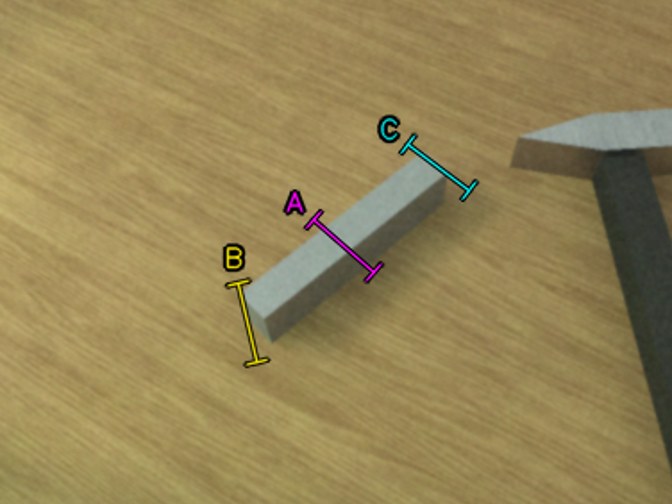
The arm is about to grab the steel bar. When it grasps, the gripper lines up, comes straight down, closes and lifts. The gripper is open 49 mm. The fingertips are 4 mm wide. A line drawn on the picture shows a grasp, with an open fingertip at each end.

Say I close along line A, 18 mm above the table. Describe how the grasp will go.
It's held firmly, and lifts cleanly.
